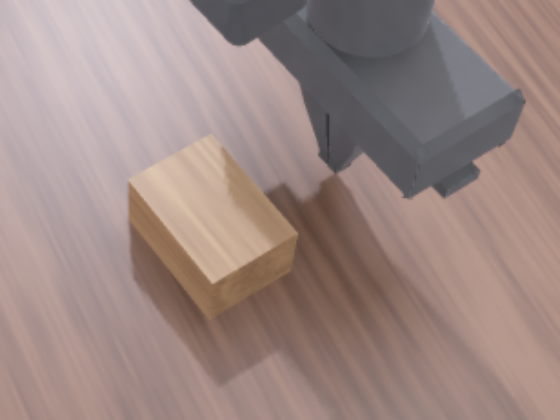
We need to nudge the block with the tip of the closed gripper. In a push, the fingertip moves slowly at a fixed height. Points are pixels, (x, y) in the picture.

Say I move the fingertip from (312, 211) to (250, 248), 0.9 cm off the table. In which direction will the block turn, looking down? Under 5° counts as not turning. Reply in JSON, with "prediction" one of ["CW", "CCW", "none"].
{"prediction": "CW"}
